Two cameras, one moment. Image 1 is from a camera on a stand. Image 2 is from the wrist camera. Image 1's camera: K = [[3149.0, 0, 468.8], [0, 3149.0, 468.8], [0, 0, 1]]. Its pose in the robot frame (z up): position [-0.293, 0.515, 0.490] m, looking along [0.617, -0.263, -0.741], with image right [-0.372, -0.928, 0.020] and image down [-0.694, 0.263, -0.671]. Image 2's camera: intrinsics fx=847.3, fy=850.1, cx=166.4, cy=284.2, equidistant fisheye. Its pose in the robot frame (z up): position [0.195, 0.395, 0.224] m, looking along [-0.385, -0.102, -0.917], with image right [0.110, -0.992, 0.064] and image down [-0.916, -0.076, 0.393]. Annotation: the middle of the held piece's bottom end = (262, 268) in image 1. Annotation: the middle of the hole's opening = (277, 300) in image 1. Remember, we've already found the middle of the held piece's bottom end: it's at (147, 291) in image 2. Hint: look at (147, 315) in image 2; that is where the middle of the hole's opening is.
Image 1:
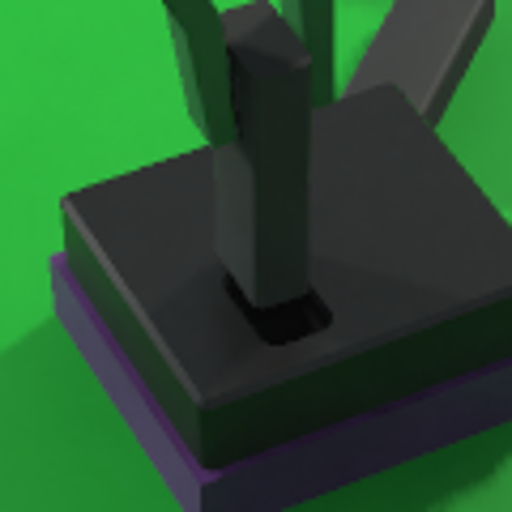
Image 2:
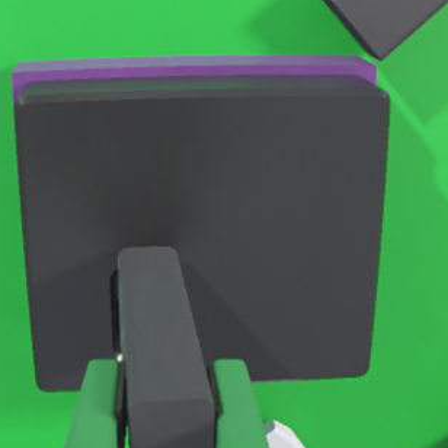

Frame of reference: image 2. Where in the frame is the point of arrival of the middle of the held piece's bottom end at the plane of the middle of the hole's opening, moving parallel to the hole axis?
(147, 286)
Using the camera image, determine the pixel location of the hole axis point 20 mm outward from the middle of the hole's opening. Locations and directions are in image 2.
(151, 359)
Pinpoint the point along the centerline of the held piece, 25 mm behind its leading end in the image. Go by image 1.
(261, 173)
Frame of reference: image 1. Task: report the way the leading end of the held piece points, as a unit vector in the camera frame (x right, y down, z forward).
[-0.05, 0.66, 0.75]
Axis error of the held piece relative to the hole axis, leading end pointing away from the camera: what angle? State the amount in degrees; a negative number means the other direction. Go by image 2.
-1
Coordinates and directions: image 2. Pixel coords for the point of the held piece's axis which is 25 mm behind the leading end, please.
(156, 349)
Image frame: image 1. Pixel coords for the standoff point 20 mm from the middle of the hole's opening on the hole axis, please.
(274, 224)
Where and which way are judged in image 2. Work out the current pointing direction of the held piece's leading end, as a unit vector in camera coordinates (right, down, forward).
[-0.08, -0.41, 0.91]
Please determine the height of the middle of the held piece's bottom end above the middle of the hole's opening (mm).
2.7 mm
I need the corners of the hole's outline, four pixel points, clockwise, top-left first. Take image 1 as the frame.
(221, 277), (283, 254), (333, 323), (270, 346)
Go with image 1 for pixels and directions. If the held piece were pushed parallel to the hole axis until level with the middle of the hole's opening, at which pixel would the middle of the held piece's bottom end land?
(262, 278)
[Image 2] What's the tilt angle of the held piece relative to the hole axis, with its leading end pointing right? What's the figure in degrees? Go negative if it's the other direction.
-1
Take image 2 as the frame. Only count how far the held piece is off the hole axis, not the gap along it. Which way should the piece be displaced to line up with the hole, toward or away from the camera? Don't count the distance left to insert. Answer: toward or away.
away
